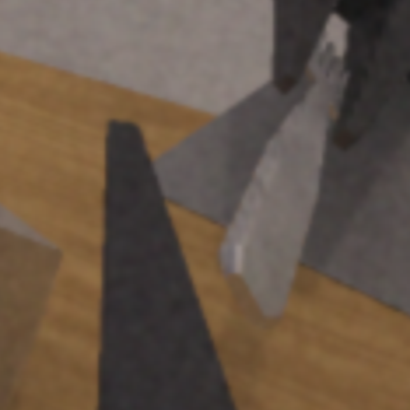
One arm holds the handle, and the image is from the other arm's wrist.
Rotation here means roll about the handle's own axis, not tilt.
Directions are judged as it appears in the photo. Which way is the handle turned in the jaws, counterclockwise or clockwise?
Clockwise
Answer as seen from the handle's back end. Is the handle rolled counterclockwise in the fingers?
Yes
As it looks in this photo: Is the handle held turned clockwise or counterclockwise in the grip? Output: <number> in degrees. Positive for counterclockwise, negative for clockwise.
-17
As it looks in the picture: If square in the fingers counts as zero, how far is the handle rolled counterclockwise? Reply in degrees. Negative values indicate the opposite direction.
-17
